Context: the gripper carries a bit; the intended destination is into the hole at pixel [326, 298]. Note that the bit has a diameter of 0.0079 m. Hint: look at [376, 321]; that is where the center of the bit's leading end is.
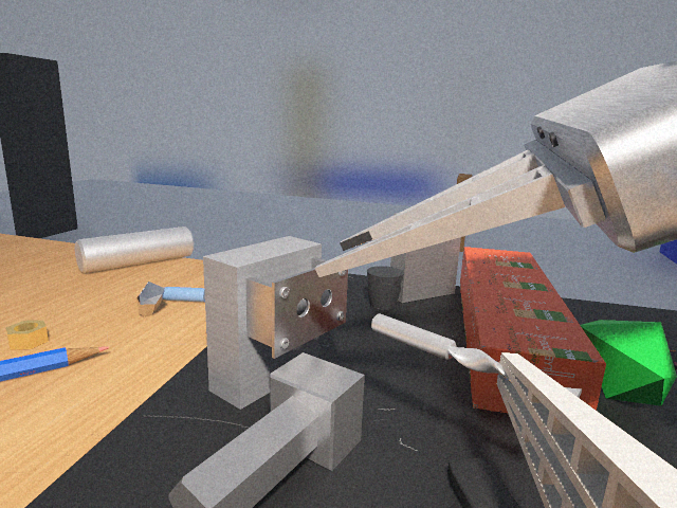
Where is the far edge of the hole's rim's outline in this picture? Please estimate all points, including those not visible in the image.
[331, 299]
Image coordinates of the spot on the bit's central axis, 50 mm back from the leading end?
[484, 362]
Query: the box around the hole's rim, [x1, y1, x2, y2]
[321, 289, 331, 306]
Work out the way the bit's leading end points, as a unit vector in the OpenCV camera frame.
[-0.74, -0.21, 0.63]
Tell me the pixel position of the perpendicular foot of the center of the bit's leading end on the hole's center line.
[384, 317]
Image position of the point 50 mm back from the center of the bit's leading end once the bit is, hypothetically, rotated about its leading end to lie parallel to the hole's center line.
[487, 360]
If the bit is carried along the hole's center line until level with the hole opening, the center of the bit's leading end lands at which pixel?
[317, 301]
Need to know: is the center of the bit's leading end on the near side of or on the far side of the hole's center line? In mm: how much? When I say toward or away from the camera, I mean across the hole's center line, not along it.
Near side, 6.1 mm
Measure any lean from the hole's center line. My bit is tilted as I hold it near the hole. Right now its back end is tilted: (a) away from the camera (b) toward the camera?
b
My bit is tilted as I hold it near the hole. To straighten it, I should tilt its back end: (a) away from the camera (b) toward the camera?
a
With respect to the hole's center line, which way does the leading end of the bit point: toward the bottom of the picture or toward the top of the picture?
Up
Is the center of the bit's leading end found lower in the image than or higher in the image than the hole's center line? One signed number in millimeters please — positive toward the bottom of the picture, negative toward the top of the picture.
3.2
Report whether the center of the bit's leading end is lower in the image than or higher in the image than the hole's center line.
Lower
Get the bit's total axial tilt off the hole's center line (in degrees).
4 degrees
